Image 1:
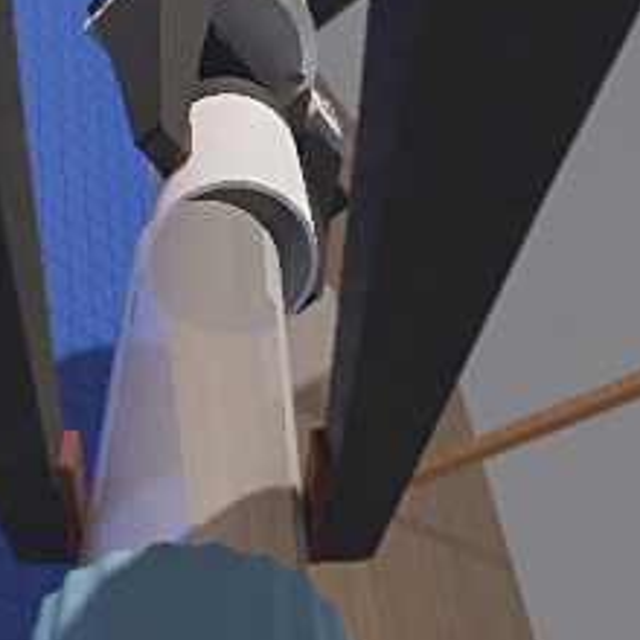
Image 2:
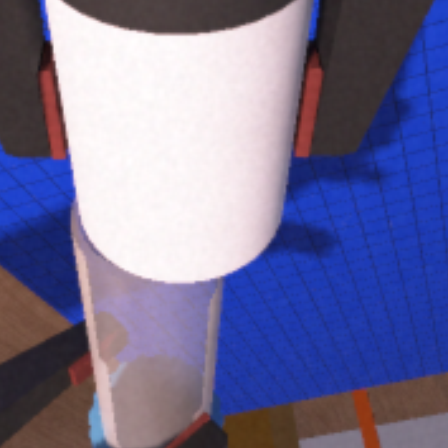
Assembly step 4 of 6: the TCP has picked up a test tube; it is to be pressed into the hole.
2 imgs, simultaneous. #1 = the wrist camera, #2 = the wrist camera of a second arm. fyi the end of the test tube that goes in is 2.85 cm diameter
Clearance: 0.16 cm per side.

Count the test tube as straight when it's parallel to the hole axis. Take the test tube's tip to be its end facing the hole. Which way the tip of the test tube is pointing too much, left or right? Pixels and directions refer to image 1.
It points too much to the right.
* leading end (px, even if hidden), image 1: (204, 271)
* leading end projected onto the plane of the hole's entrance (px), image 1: (204, 254)
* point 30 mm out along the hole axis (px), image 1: (236, 349)
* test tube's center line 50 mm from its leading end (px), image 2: (154, 345)
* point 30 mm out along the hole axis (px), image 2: (181, 292)
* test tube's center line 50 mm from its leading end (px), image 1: (198, 434)
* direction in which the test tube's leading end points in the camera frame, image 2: [0.01, -0.70, -0.71]
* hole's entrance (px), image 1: (231, 265)
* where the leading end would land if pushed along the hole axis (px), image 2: (148, 185)
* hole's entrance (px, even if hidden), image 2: (180, 195)
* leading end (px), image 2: (150, 210)

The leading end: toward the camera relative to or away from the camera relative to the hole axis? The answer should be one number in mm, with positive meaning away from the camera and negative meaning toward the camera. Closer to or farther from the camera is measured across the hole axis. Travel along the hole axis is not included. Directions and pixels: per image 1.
-2.8

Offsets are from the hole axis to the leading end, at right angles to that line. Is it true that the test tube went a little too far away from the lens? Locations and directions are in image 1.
No

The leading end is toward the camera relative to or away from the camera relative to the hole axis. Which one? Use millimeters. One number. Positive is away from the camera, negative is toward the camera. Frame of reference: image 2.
2.5

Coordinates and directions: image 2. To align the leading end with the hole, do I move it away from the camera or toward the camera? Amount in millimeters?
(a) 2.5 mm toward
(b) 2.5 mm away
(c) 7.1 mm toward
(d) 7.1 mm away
a

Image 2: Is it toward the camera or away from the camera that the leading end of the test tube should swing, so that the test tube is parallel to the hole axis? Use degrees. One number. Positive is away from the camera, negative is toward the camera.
1

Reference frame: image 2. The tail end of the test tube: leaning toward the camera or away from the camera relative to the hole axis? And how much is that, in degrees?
away, 1°
